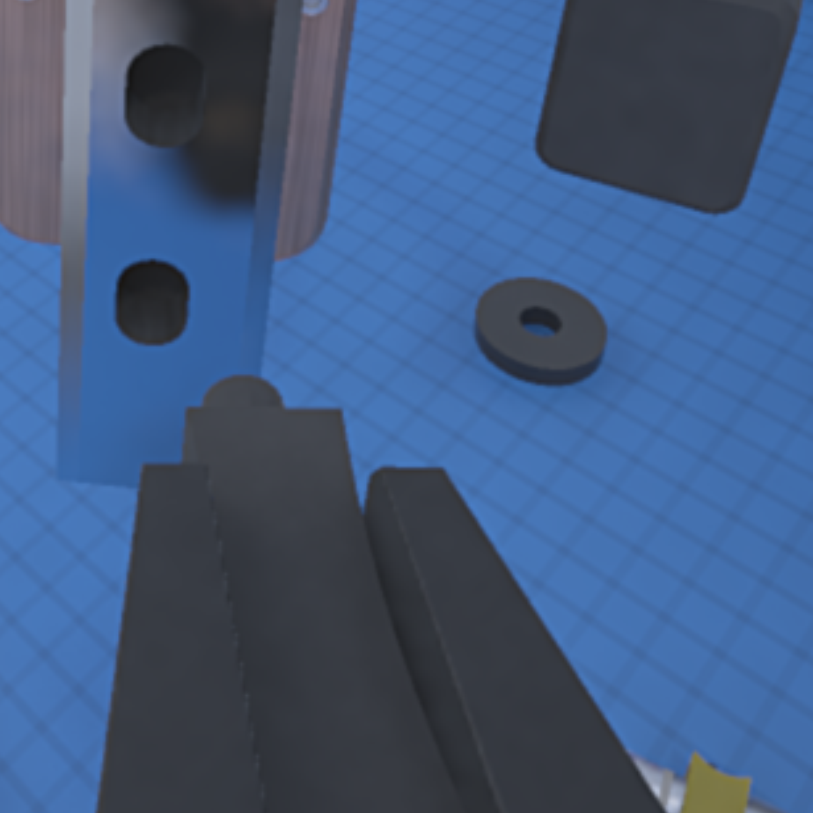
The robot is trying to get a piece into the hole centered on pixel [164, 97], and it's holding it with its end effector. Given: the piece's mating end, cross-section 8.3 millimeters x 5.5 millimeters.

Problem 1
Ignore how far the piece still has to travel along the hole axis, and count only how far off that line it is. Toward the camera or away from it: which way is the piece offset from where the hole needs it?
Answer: Away
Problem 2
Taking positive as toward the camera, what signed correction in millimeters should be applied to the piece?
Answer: +16.7 mm
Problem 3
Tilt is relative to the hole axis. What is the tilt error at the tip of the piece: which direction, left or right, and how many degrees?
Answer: Left, 7°
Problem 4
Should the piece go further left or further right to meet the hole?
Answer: left
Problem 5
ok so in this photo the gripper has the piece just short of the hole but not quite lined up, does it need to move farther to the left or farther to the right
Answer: farther to the left
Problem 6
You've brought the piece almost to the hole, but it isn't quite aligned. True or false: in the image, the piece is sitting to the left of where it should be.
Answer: False
